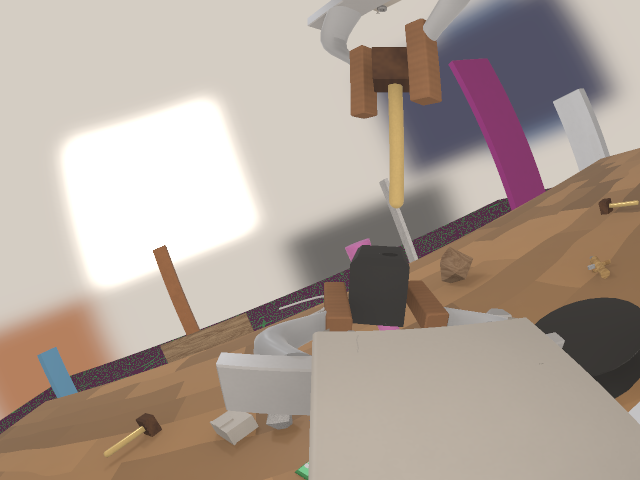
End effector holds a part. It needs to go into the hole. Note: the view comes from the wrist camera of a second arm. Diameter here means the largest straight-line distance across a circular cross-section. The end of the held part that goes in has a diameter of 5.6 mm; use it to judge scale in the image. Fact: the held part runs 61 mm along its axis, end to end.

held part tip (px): [396, 208]
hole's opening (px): [390, 254]
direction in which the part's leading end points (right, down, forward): [0.00, 0.99, 0.16]
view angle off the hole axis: 78.4 degrees
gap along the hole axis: 18.0 mm
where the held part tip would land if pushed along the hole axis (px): [393, 255]
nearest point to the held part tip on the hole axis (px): [392, 208]

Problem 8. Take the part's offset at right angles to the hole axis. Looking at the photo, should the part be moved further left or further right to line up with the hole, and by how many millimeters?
Further left, 1.3 mm

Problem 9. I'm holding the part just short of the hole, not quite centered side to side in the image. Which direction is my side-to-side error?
Rightward.

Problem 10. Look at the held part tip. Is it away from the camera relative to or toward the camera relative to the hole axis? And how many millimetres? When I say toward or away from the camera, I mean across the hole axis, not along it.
toward, 0.7 mm

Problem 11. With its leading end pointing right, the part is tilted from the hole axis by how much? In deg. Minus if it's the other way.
1.2
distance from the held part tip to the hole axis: 1.5 mm
